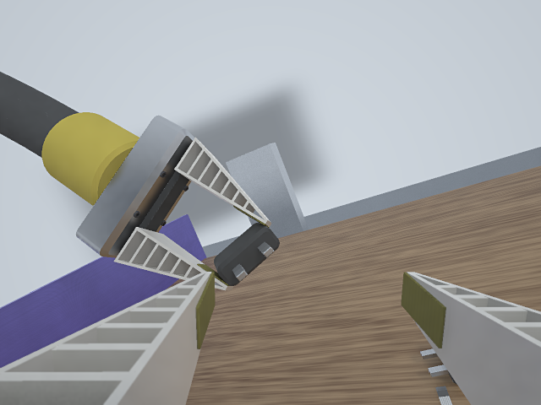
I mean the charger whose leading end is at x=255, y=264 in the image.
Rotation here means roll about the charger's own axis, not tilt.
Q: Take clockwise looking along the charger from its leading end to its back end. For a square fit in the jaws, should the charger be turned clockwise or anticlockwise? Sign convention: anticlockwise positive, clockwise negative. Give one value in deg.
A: 18
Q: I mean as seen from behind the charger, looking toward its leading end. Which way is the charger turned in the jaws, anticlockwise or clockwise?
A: Anticlockwise
